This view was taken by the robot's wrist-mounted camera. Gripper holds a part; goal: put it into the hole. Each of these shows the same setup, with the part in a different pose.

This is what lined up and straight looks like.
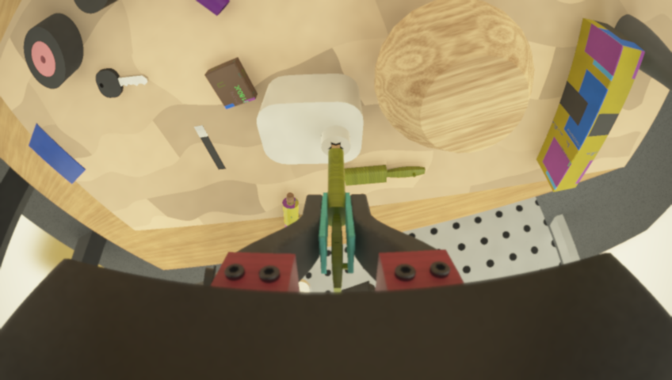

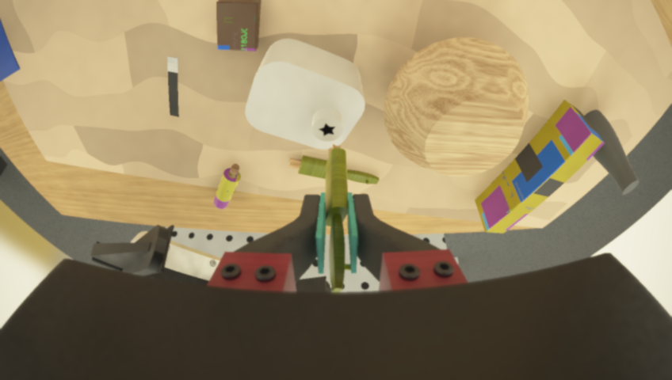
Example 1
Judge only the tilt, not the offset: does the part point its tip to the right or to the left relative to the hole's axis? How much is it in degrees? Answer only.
0°
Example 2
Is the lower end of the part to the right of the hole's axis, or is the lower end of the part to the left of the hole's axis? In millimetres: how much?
3.8 mm right
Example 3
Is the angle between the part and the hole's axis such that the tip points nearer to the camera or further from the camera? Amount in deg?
0°
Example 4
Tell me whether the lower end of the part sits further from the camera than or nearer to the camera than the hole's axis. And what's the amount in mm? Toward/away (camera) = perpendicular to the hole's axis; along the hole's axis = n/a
10.7 mm further
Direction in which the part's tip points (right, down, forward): [-0.01, -0.80, 0.59]

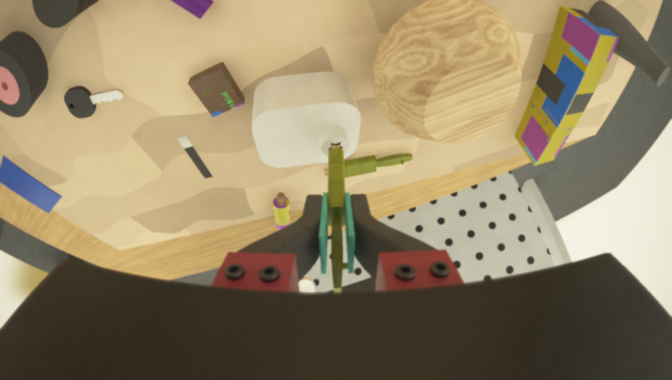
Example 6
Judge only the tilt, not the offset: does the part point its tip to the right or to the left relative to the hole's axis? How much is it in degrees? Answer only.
9° right
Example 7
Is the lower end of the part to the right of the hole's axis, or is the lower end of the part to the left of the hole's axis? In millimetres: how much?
0.0 mm
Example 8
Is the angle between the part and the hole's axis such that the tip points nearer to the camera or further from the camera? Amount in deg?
5° further
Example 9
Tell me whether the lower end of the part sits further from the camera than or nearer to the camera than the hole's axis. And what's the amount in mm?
0.2 mm further
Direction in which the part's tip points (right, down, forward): [-0.01, -0.80, 0.60]
